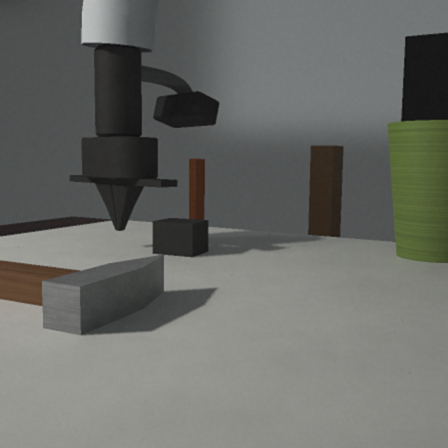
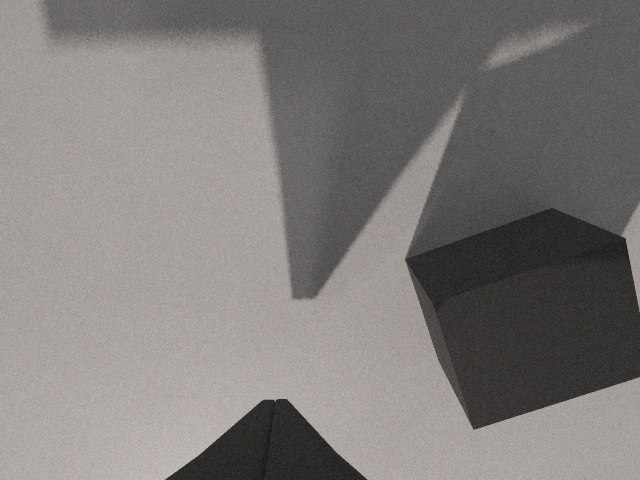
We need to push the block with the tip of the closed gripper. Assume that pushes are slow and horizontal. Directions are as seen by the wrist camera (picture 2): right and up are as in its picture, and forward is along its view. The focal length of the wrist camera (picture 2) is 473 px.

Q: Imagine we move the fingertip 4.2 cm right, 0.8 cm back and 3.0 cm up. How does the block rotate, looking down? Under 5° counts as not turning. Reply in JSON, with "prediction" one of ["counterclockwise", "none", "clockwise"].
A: {"prediction": "clockwise"}

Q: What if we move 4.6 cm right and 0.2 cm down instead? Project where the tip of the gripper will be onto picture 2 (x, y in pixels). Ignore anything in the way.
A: [470, 417]
